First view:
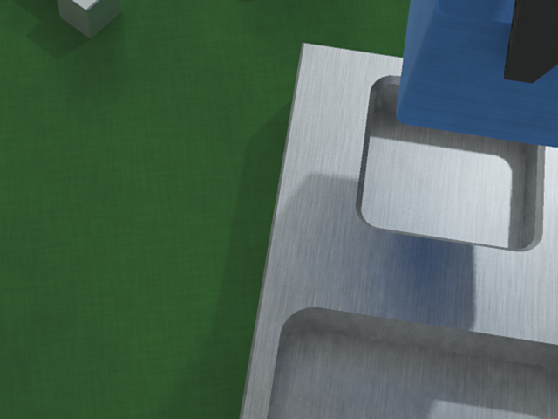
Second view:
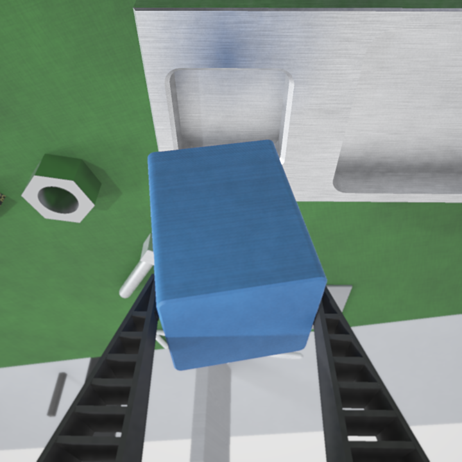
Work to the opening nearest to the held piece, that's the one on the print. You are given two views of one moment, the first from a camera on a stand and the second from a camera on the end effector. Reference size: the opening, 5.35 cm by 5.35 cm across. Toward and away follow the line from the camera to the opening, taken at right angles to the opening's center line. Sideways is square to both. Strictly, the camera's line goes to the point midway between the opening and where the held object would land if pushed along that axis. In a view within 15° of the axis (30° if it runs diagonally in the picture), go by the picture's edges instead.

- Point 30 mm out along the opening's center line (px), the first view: [474, 107]
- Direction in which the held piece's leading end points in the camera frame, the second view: [-0.17, -0.75, 0.64]
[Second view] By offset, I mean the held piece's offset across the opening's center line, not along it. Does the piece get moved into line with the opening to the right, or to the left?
right
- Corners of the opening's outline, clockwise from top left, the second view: [167, 72], [291, 72], [279, 167], [179, 166]
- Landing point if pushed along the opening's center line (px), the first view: [455, 144]
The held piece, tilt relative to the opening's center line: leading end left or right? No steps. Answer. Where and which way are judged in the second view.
Left
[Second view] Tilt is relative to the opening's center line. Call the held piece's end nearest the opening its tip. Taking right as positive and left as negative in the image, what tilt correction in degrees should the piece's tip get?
11°
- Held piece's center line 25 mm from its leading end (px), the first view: [509, 16]
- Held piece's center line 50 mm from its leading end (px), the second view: [235, 295]
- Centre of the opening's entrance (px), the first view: [453, 160]
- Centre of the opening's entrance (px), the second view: [229, 124]
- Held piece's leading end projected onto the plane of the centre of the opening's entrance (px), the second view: [217, 124]
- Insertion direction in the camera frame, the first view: [-0.06, 0.47, 0.88]
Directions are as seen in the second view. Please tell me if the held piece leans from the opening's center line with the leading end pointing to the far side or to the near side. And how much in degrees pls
Far side, 1°
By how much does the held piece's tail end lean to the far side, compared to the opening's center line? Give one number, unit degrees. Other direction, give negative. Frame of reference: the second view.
-1
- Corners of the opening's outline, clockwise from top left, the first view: [377, 77], [540, 102], [535, 248], [360, 221]
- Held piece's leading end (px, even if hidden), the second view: [213, 191]
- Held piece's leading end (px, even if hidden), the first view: [488, 58]
